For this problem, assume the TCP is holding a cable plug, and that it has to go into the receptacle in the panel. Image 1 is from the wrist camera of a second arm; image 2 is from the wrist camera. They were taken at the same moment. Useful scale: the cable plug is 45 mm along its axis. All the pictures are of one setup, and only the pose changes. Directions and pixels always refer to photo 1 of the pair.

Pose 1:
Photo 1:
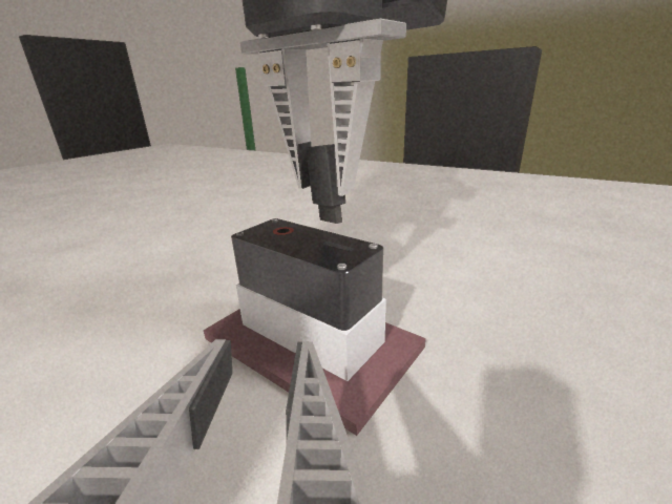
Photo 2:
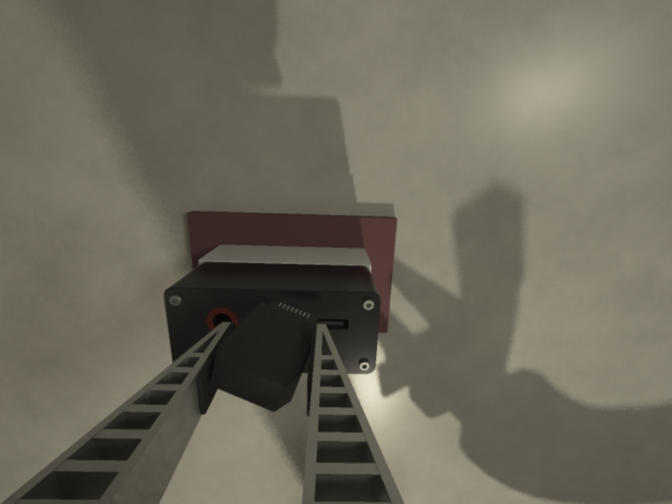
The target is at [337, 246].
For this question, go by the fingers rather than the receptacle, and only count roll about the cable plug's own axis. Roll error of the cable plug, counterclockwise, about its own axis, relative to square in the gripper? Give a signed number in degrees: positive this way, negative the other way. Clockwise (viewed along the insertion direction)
-18

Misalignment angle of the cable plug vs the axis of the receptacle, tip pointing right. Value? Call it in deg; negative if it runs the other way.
4

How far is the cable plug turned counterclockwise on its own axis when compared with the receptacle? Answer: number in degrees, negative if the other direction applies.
-18
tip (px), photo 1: [330, 221]
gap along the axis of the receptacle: 10 mm

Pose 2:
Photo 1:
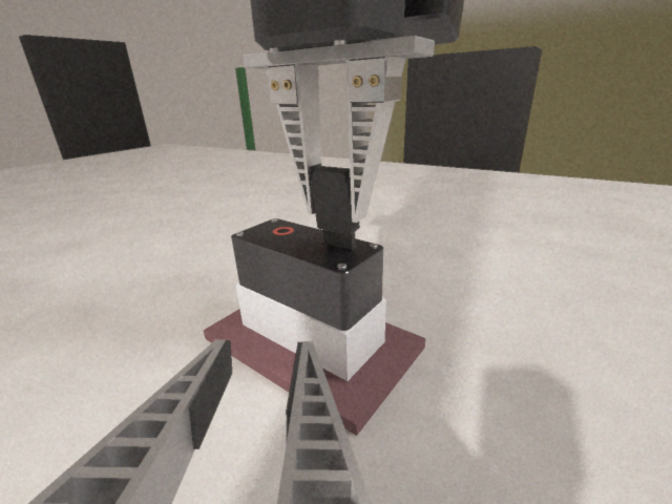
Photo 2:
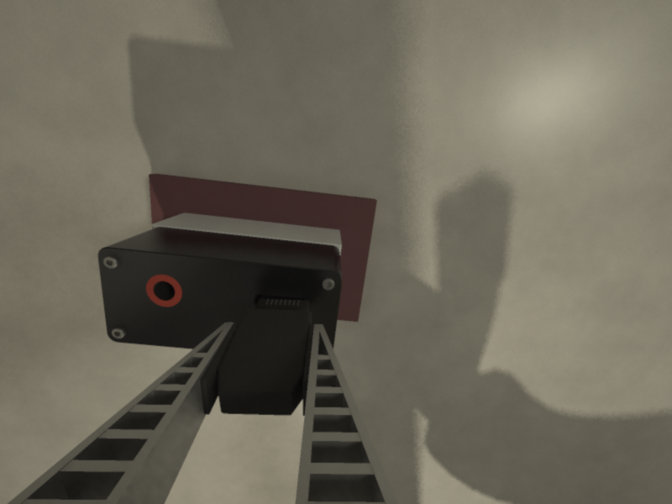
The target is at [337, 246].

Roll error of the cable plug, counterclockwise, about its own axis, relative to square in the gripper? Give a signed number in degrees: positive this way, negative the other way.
0

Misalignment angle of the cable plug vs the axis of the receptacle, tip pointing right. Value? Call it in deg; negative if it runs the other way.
4

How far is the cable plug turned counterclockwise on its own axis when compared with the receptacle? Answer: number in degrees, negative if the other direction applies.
4
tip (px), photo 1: [340, 245]
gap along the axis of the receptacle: 1 mm

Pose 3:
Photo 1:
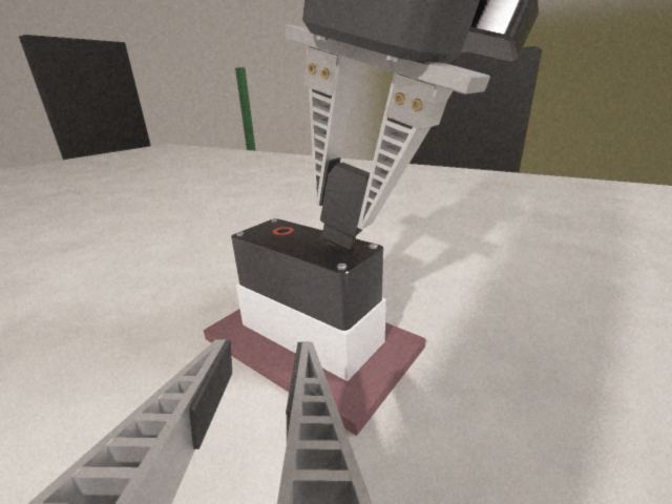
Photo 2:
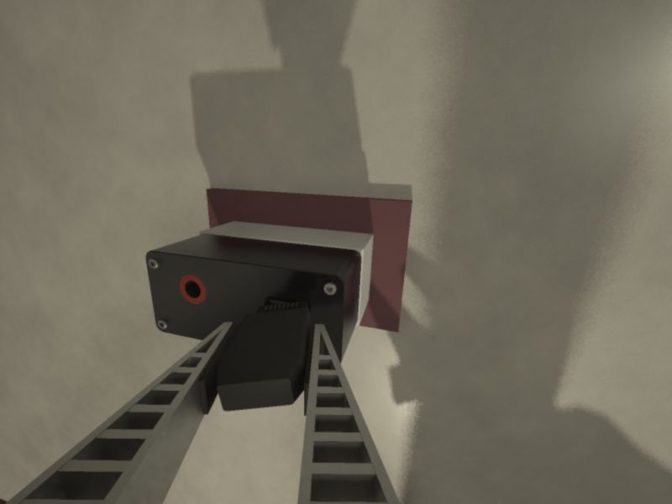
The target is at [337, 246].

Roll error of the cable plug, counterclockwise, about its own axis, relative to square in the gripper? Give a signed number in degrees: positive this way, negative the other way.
8

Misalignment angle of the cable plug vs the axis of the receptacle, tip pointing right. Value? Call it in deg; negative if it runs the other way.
-12

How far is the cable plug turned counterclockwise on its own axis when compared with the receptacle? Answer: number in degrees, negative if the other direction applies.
8
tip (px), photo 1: [337, 241]
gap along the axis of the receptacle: 3 mm

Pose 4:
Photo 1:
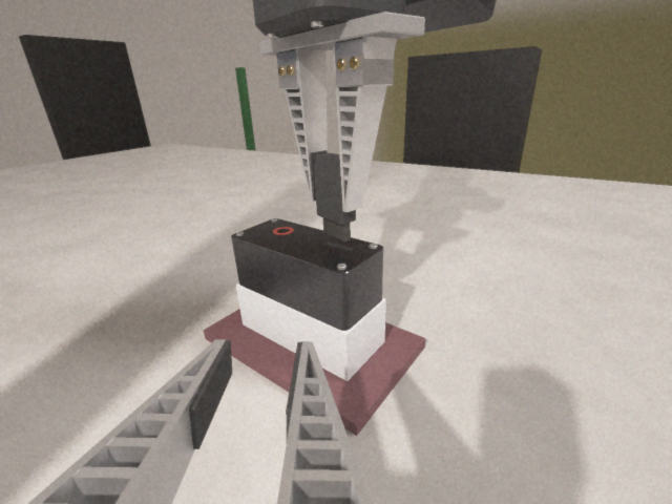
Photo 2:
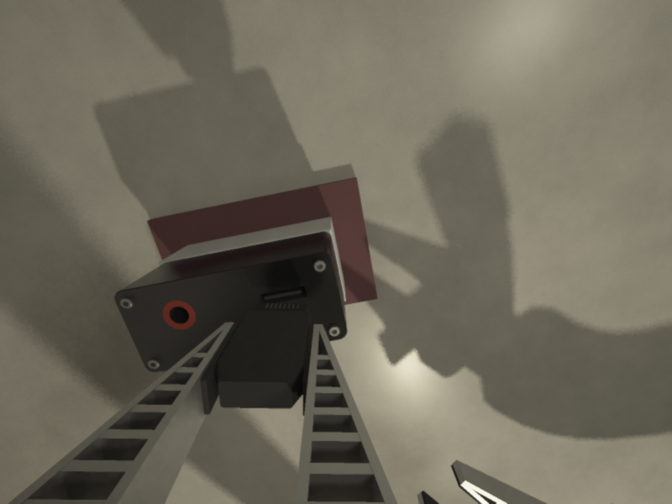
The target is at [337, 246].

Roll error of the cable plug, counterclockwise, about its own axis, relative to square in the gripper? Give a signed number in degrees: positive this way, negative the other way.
0

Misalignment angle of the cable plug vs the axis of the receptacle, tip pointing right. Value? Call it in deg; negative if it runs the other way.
0

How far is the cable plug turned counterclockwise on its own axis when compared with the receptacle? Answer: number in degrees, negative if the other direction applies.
-13
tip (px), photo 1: [336, 236]
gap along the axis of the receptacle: 7 mm

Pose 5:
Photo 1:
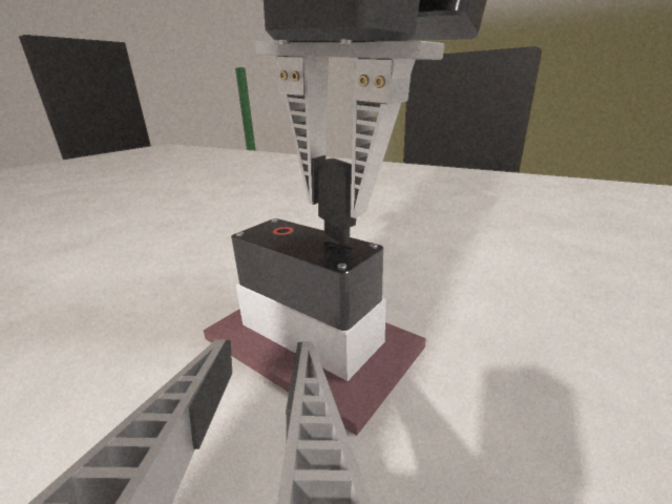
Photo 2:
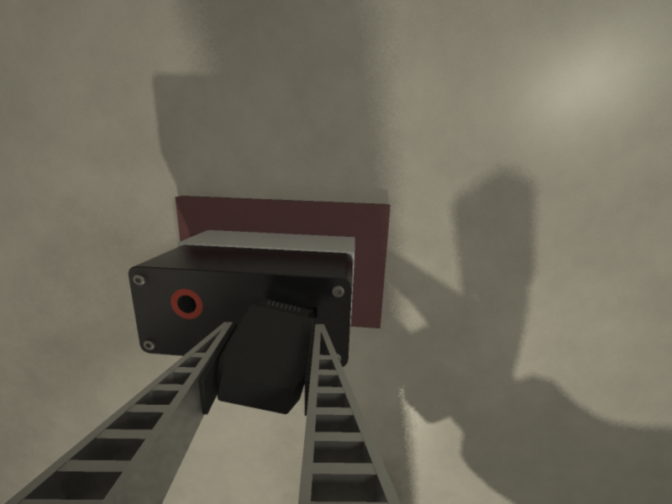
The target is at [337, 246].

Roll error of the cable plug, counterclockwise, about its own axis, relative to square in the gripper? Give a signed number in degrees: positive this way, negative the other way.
-14

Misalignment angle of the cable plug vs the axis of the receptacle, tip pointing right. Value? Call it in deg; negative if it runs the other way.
-3

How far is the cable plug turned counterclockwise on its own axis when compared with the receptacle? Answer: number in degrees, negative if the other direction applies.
-14
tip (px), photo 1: [336, 238]
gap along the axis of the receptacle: 3 mm

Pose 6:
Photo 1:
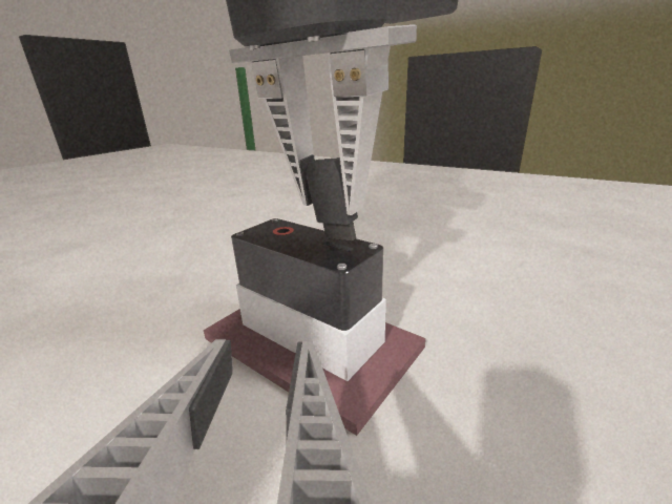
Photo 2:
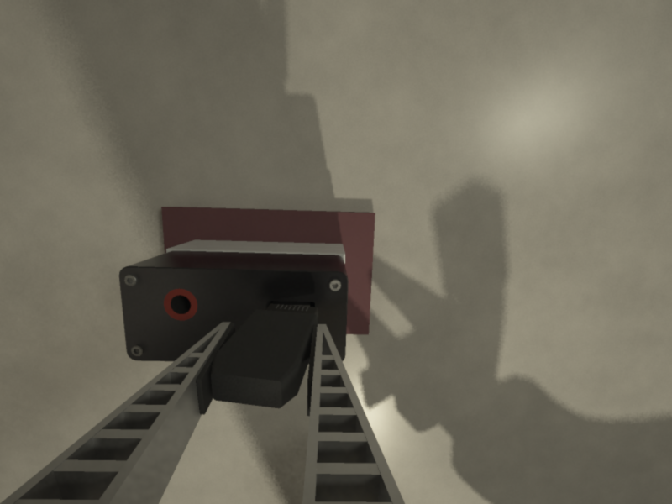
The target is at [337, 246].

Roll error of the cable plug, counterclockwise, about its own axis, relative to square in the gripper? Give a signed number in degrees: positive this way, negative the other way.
0

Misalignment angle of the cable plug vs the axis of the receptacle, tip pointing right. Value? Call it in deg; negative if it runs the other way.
9

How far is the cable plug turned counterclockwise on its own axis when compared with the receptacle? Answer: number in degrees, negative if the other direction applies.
0
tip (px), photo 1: [340, 238]
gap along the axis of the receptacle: 5 mm
